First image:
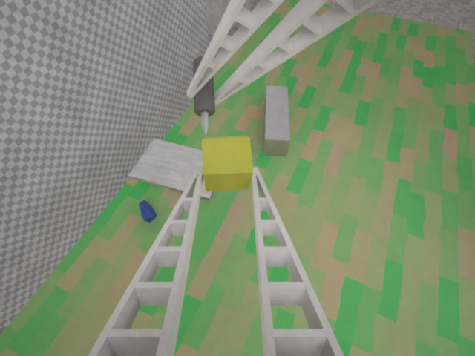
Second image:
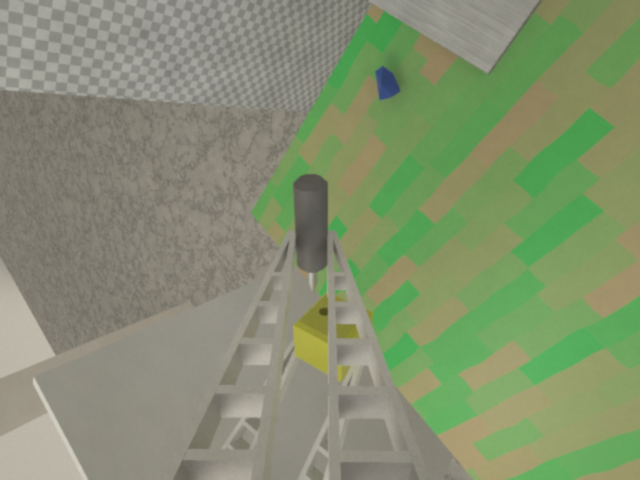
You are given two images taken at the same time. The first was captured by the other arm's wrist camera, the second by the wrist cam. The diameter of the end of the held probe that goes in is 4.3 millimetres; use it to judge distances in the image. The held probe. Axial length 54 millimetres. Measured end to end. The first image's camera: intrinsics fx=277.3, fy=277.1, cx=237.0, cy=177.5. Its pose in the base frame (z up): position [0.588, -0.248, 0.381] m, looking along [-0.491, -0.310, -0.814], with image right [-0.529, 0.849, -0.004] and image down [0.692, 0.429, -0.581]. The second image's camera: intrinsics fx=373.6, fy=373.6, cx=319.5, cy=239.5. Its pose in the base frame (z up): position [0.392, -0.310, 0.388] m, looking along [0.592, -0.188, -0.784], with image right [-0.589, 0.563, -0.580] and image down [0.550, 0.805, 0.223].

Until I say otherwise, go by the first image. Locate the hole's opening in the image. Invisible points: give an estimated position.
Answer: (217, 146)
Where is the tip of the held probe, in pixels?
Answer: (205, 135)
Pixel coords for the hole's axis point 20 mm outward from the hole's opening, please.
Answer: (215, 116)
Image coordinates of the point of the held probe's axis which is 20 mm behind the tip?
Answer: (204, 105)
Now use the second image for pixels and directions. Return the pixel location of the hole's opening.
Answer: (324, 311)
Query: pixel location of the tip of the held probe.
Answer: (312, 292)
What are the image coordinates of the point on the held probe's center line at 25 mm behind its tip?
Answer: (311, 245)
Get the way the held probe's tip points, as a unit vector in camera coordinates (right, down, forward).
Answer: [0.01, 0.84, 0.55]
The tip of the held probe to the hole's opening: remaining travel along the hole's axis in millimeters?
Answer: 7.9 mm
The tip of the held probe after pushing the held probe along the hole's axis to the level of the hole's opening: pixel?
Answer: (313, 306)
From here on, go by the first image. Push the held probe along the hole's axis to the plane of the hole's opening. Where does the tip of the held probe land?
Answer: (206, 147)
